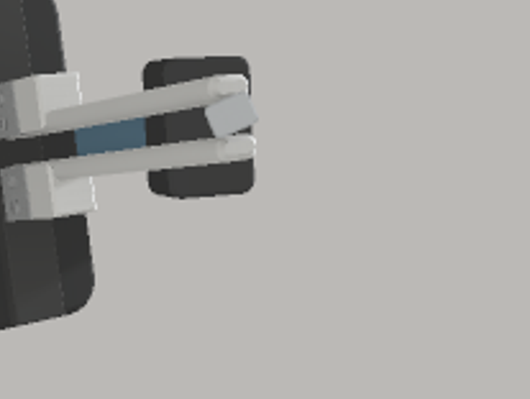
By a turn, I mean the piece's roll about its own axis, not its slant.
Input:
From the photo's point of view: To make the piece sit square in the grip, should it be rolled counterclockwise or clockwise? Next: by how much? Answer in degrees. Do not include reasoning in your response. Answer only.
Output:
16° clockwise

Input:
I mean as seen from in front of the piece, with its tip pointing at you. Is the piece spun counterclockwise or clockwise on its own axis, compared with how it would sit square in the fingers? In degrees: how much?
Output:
16° counterclockwise
